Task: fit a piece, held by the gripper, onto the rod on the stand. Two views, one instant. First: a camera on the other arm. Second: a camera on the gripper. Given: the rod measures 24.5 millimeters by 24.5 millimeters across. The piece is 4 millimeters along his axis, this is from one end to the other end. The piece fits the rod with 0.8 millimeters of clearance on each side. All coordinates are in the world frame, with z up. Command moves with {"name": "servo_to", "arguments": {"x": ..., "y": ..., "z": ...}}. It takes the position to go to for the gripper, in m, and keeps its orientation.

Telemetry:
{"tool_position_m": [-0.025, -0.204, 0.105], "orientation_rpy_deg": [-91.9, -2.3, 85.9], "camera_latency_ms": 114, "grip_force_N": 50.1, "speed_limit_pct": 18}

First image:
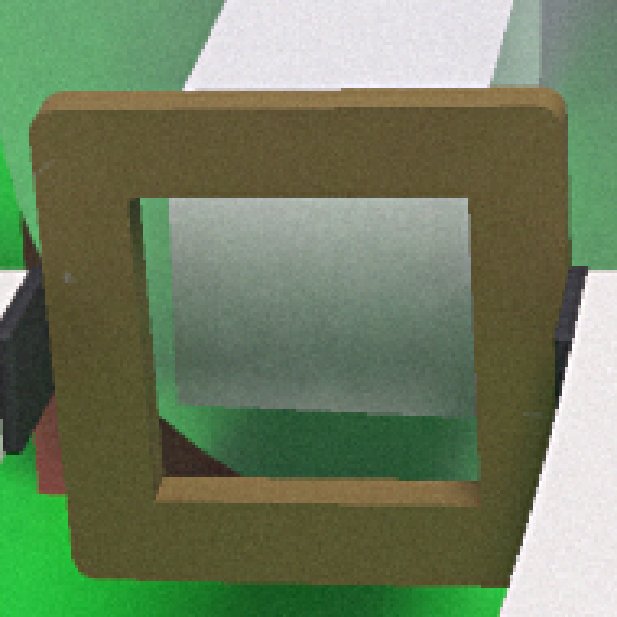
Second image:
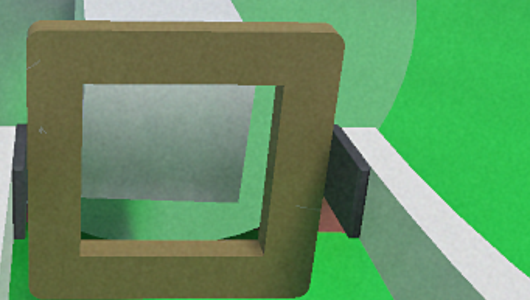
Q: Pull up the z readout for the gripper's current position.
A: 0.105
